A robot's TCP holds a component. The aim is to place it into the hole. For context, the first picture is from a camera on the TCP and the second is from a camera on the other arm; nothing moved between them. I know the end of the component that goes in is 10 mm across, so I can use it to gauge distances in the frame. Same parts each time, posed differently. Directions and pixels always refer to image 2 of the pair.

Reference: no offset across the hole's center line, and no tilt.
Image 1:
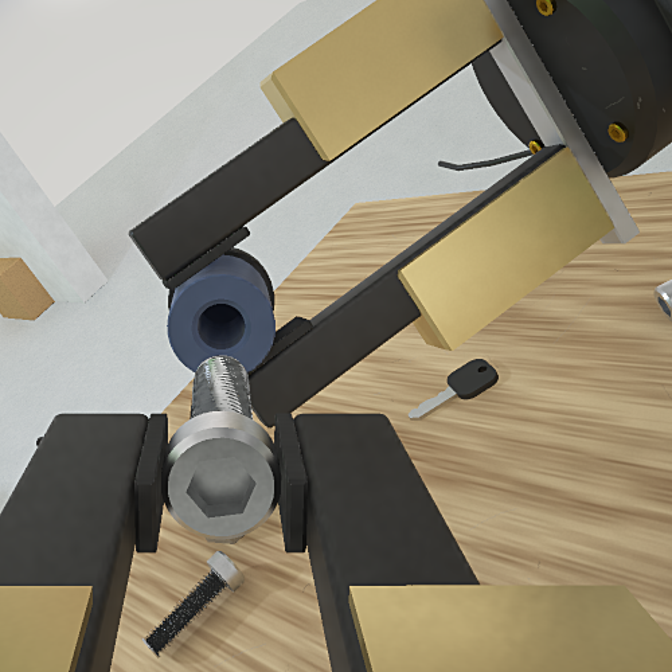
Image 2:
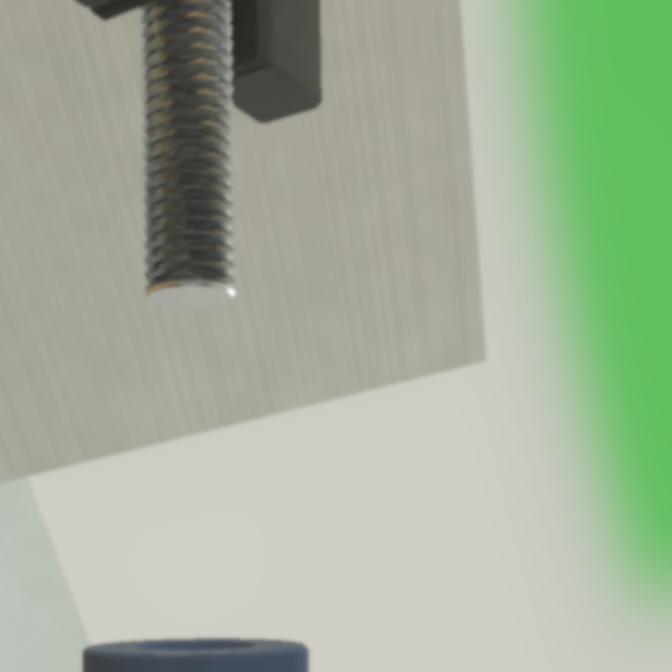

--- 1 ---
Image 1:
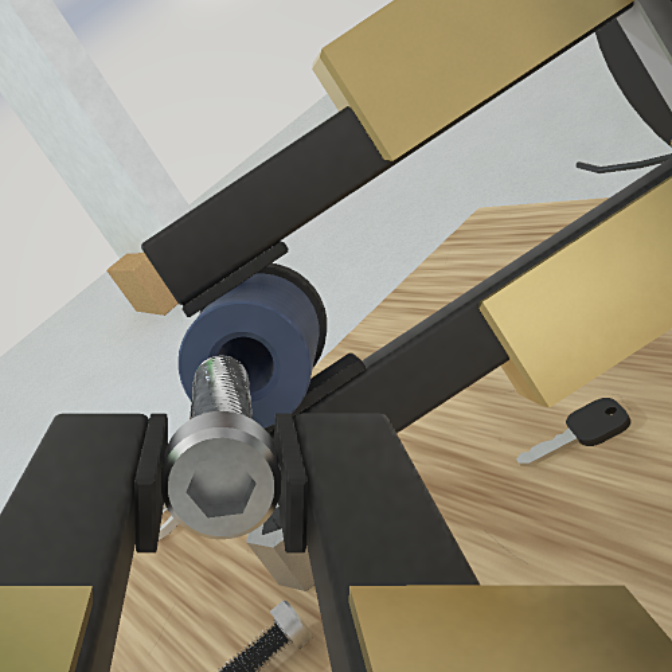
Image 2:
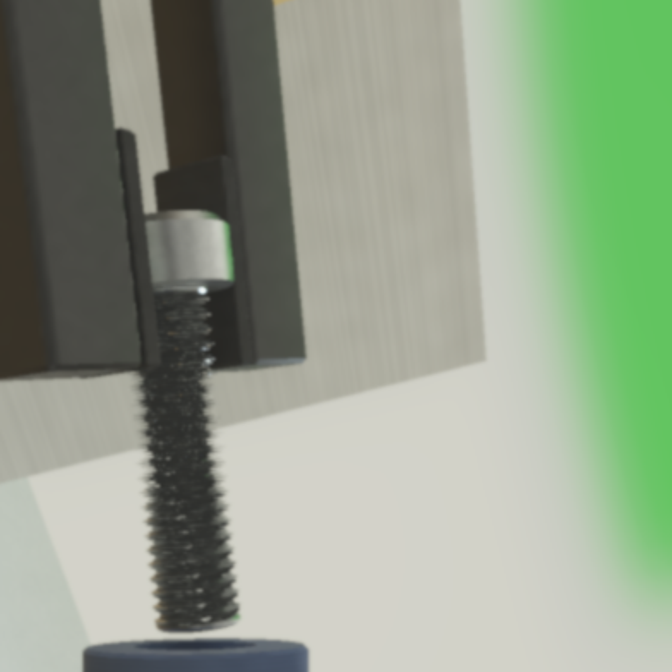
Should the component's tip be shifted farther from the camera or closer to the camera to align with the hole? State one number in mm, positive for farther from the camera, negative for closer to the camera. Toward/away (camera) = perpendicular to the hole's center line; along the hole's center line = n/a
-4

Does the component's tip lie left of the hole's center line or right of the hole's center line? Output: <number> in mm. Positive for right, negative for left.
0
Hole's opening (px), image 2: (195, 645)

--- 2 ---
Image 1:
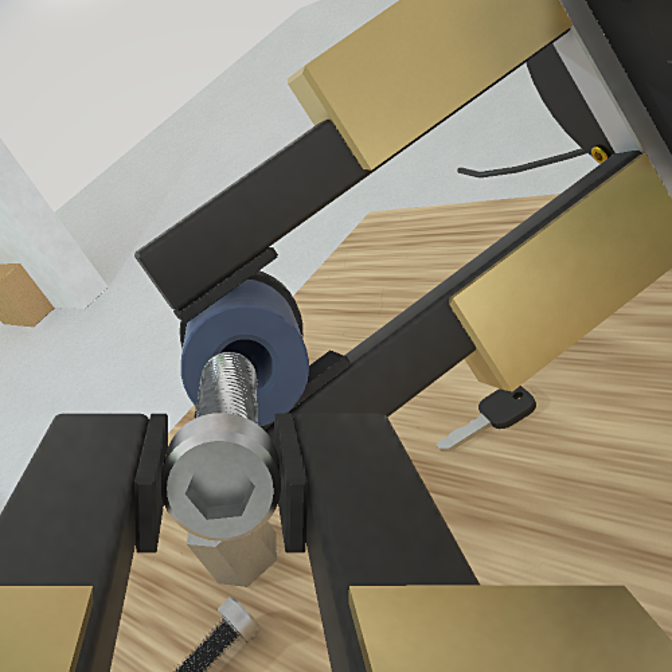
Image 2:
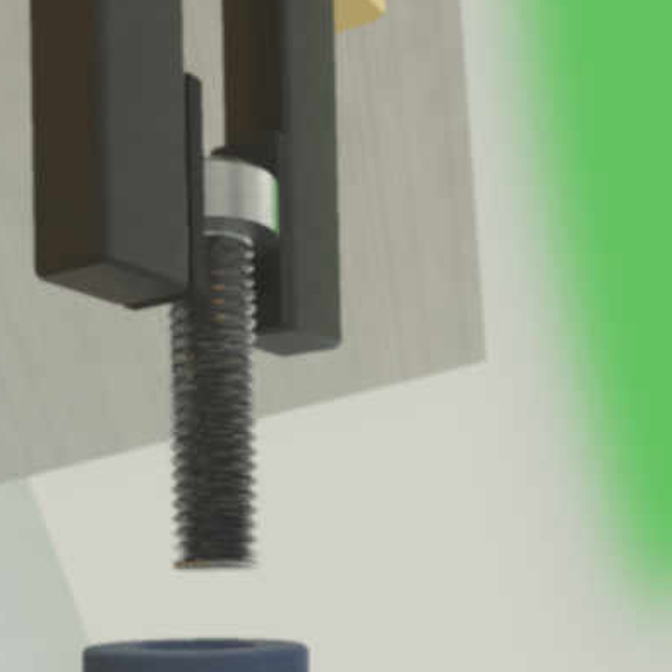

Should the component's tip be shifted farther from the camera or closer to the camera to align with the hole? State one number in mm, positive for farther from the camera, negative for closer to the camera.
-2

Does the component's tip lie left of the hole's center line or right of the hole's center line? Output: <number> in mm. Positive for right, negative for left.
2
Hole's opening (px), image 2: (195, 645)

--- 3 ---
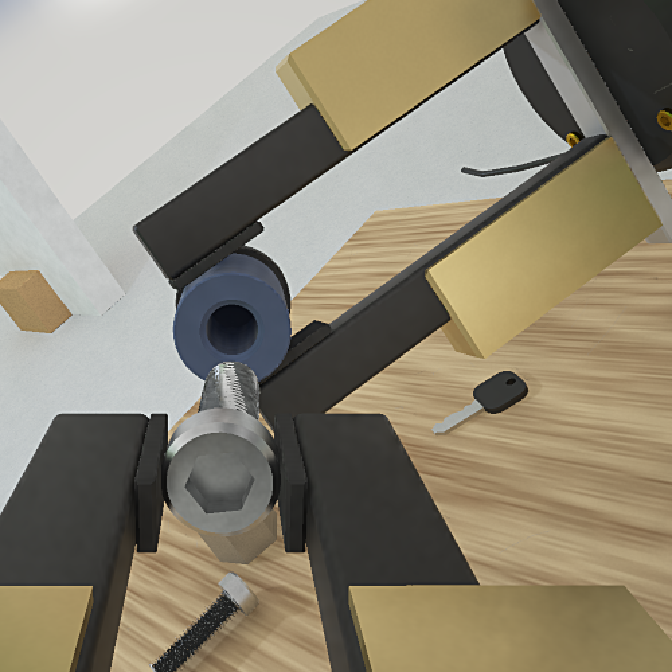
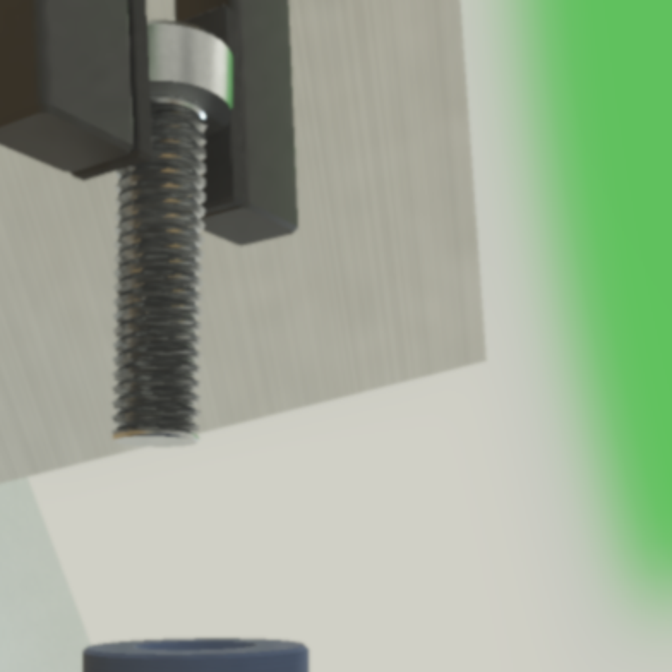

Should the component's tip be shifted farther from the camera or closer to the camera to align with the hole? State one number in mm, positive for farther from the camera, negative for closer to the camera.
-3

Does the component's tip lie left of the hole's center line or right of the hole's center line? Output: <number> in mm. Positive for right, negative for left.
-4
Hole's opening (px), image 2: (195, 645)

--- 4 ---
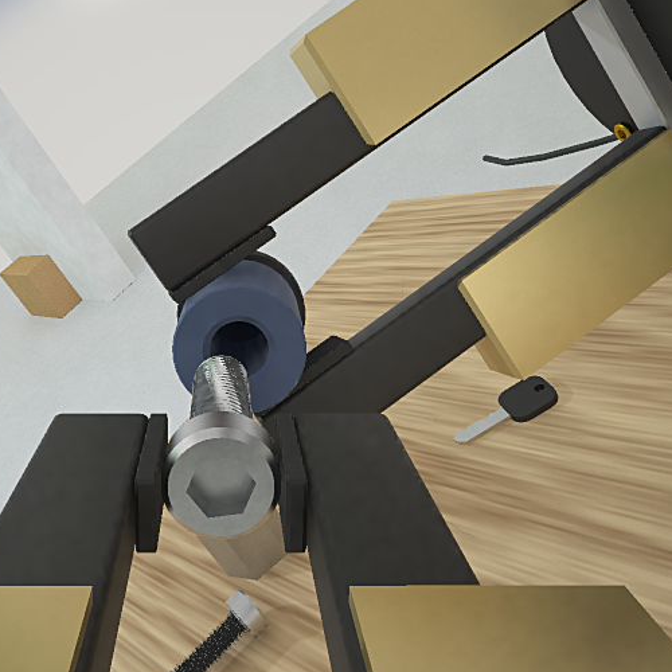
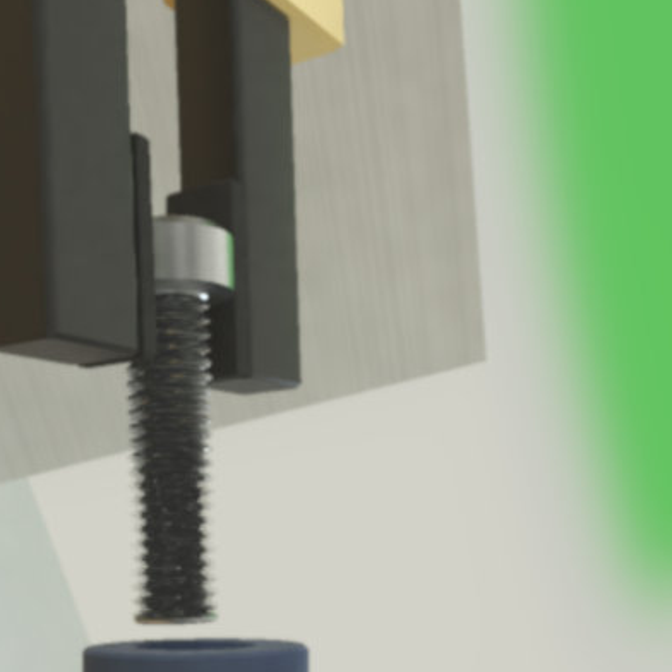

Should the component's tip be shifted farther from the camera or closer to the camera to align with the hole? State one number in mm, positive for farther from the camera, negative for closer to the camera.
-5

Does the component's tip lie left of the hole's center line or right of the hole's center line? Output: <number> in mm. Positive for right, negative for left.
-2
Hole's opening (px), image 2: (195, 645)

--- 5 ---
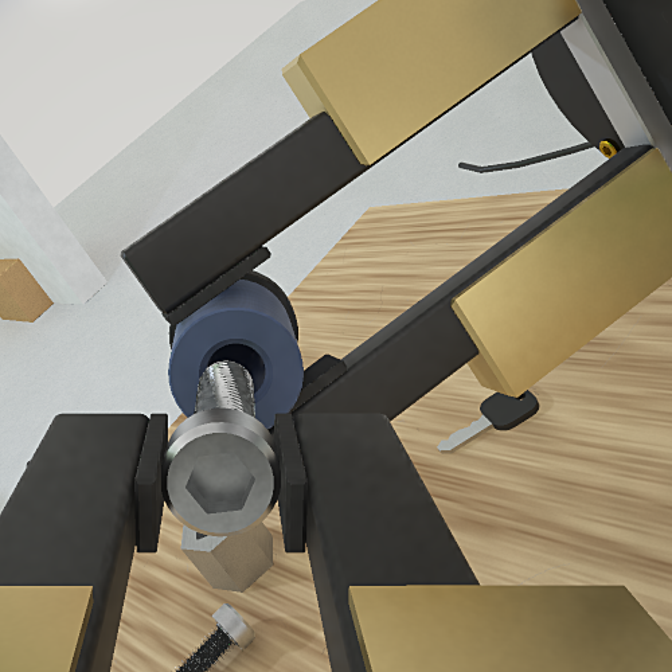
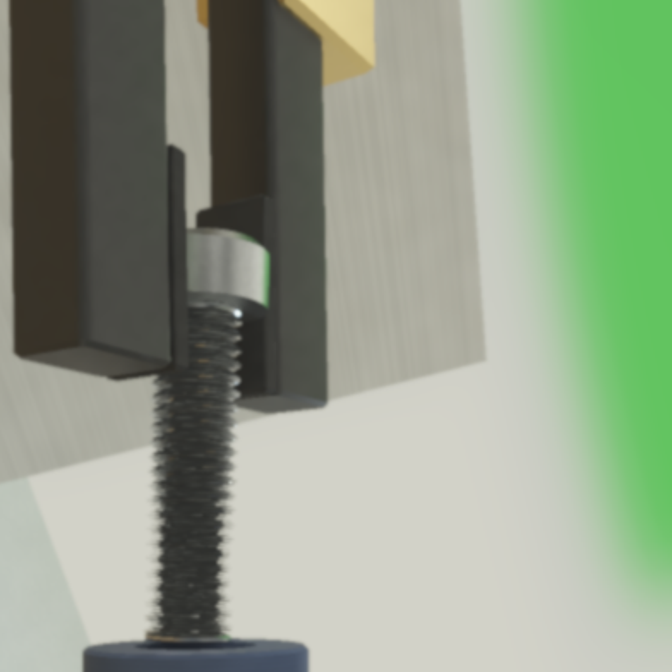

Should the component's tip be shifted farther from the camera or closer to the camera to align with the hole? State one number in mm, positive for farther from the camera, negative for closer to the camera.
-3

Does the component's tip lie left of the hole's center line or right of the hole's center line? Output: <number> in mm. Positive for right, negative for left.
-1
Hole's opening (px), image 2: (195, 645)
